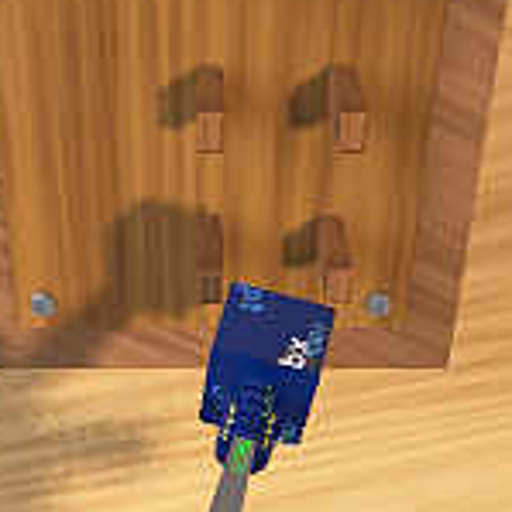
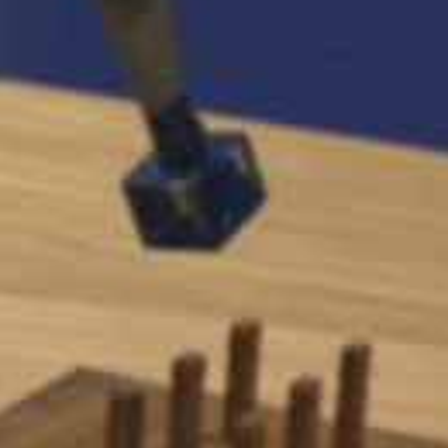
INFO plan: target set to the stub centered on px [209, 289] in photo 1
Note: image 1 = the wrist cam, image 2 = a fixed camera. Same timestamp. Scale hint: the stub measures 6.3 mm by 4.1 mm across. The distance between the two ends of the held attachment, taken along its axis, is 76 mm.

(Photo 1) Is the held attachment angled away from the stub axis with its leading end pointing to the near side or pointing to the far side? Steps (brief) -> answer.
Leading end at (274, 333)
20 mm back along its center line: (244, 443)
If it were straight, that would be at (282, 408)
The difference has a component of 40.5 px to the far side
At about 6.31 px/mm, that's 40.5 / 6.31 = 6.4 mm
Its tail end leans asin(6.4 / 20) = 19° that way, so its leading end points to the near side
=> near side
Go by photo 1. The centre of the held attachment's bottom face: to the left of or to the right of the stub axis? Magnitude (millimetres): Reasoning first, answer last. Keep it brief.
Leading end at (274, 333), stub at (209, 289)
Gap along the axis ≈ 28.3 mm
Pushed straight on, it lands at (266, 248)
Its miss has a component of 58.9 px right
Scale that way ≈ 6.13 px/mm
Offset = 58.9 / 6.13 = 9.6 mm
=> 9.6 mm right
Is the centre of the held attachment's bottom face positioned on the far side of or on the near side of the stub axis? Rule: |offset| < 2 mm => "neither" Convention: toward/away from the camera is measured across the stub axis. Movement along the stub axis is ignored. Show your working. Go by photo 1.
Photo 1: leading end at (274, 333), stub at (209, 289)
Photo 2: leading end at (206, 224), stub at (126, 392)
Let g be the gap along the axis, d the offset away from photo 1's camera, and s the offset to the right in photo 1
s ≈ 9.6 mm
In photo 1 it looks 6.4 mm out along the axis: 0.45 g + 0.89 d - 0.05 s = 6.4
In photo 2 it looks 27.7 mm out along the axis: 0.95 g - 0.29 d - 0.11 s = 27.7
Solving: g = 28.3 mm, d = -6.6 mm
=> near side
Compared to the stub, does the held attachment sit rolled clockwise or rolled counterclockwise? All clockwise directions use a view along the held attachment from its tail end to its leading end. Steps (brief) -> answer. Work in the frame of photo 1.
Across its leading end, its midline runs from (223, 320) to (325, 346)
Matched to the stub, that would run from (223, 325) to (326, 341)
So it's rolled about 8° clockwise
=> clockwise
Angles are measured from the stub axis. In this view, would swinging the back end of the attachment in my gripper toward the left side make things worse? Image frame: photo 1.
Yes
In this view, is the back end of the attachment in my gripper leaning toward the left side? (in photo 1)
Yes
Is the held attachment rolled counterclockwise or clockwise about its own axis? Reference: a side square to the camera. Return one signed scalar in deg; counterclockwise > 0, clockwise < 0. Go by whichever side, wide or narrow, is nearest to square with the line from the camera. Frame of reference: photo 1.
1
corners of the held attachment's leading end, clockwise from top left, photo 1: (231, 279), (338, 306), (314, 383), (216, 358)
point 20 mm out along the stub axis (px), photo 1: (210, 349)
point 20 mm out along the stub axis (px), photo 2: (133, 273)
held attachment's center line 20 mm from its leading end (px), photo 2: (168, 112)
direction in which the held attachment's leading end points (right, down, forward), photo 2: [0.21, 0.76, 0.62]
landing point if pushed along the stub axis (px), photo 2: (195, 392)
